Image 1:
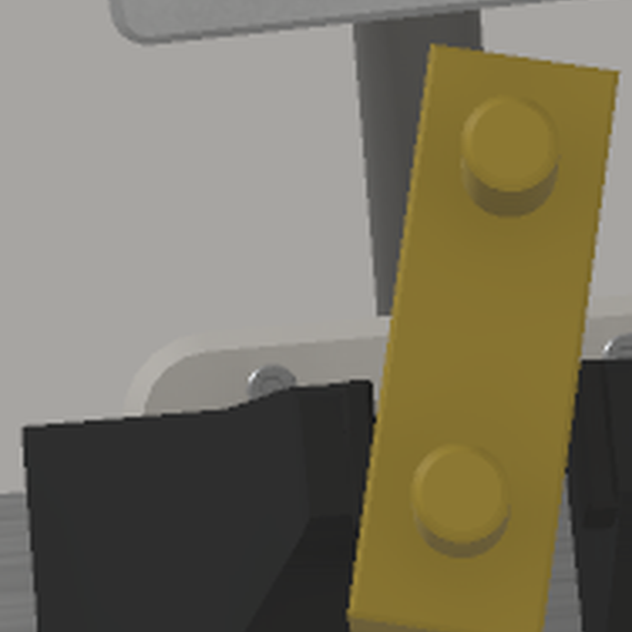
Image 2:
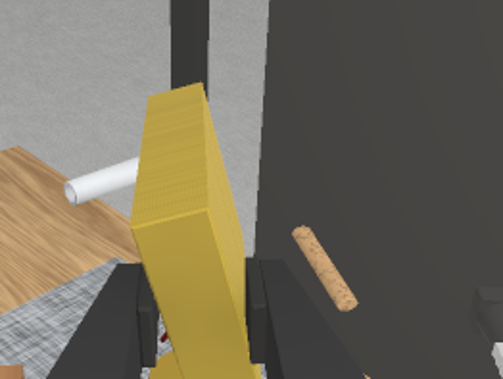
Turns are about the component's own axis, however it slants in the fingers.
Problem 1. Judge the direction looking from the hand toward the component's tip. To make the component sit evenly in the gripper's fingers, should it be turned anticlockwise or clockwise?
Clockwise
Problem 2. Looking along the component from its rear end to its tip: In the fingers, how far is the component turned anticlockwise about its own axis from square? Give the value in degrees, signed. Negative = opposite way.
14
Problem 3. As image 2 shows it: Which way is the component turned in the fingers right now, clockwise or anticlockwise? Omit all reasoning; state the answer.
Anticlockwise
